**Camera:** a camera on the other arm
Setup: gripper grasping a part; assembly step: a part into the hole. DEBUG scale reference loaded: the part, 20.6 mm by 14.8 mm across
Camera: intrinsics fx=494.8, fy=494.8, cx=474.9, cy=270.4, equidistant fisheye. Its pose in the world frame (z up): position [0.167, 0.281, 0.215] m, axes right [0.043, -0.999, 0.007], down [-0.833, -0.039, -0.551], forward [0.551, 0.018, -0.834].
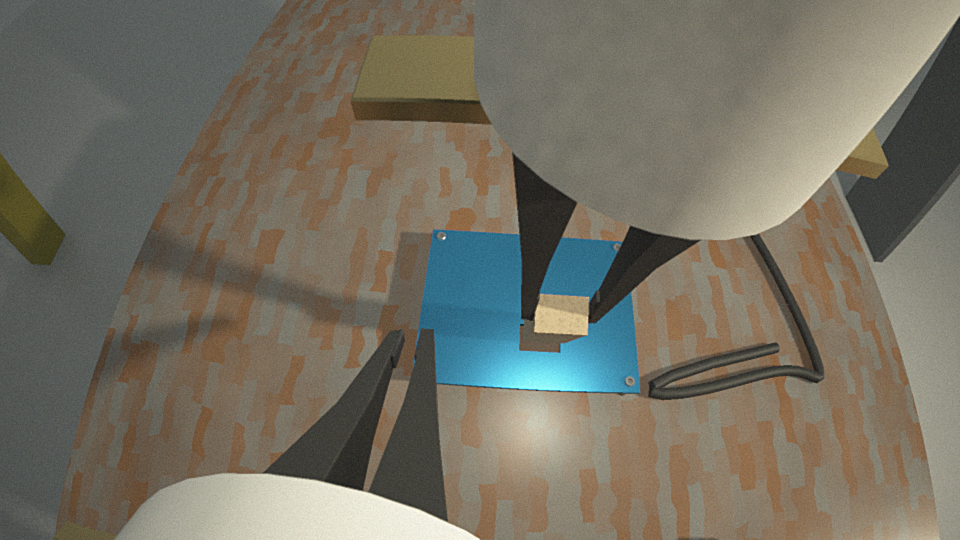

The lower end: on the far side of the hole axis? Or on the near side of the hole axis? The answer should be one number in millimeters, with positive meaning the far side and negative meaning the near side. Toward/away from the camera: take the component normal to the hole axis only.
1

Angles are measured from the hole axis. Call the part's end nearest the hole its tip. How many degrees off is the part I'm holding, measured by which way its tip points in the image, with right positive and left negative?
-5.5°

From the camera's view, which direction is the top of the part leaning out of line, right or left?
Right

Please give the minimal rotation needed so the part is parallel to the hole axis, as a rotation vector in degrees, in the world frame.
[0, 22, 0]

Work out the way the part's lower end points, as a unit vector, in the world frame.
[0.37, 0.00, -0.93]

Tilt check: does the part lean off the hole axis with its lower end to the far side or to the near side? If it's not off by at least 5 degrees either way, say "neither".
Far side

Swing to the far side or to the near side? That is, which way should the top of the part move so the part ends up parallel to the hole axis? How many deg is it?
Far side, 21.0 degrees

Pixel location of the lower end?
(544,327)

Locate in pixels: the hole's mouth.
(539,338)

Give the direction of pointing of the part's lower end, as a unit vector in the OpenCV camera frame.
[0.01, 0.21, 0.98]

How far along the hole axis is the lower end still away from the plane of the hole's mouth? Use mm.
12 mm

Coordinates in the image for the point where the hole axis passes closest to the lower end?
(542,327)

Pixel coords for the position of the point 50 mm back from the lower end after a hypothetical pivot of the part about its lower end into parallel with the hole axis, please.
(560,270)

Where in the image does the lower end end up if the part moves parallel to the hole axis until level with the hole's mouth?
(541,337)
